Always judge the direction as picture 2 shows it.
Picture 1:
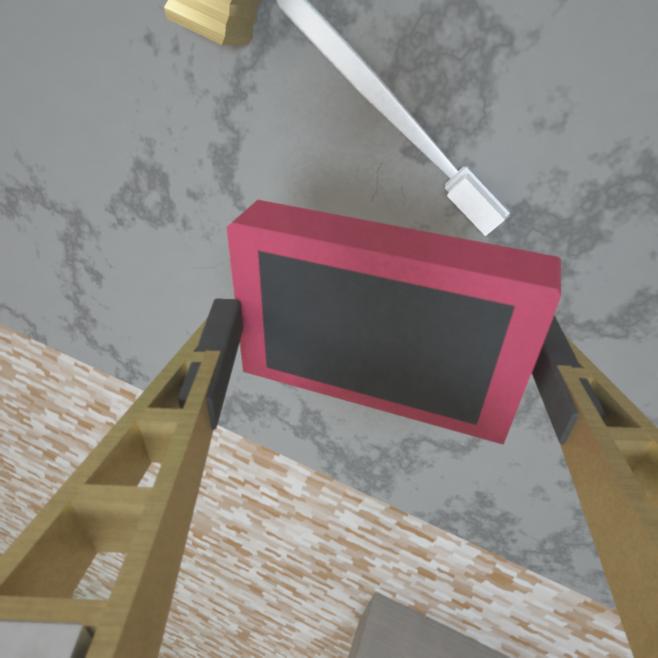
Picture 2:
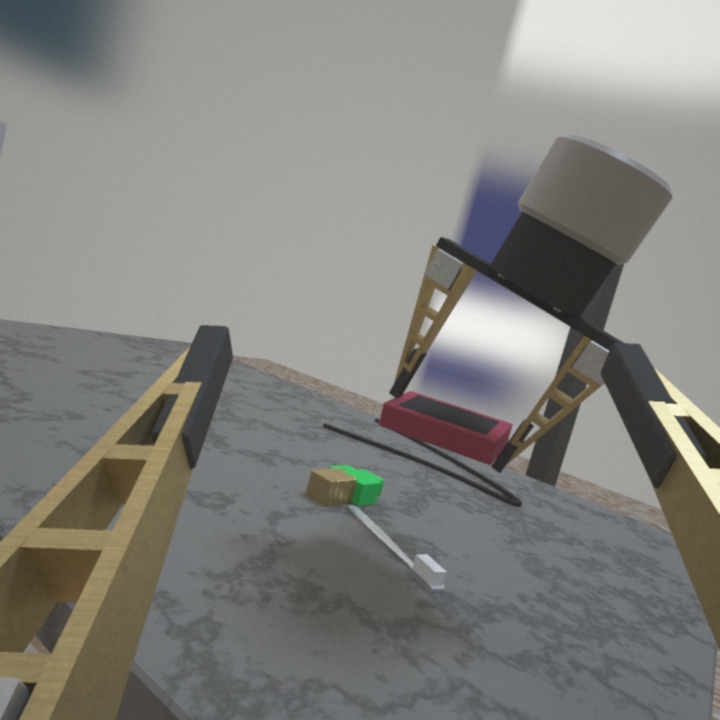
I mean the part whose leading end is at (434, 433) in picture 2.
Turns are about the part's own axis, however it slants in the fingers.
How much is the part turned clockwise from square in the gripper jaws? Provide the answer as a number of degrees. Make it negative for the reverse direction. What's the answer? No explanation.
-18

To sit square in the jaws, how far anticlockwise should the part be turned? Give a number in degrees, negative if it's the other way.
-18
